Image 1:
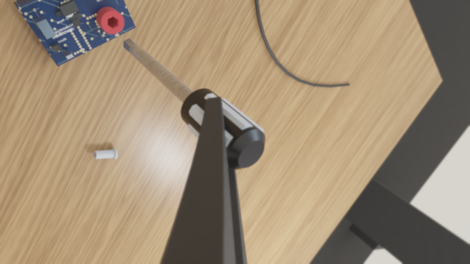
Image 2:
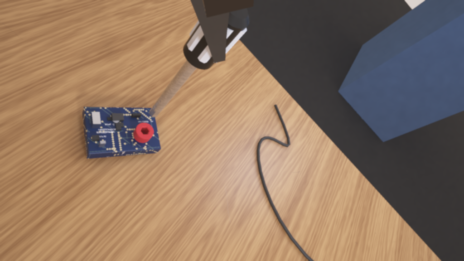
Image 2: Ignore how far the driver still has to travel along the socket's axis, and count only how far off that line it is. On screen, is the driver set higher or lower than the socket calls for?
lower
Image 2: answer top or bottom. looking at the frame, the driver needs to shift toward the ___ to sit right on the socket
top
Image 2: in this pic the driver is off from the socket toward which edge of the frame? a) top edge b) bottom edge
b
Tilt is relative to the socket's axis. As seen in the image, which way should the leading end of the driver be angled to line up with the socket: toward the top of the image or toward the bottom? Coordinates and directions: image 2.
bottom
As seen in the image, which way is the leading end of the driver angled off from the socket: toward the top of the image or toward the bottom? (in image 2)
top
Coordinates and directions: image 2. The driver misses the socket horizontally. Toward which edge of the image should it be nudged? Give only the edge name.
right
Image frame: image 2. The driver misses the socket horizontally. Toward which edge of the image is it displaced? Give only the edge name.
left
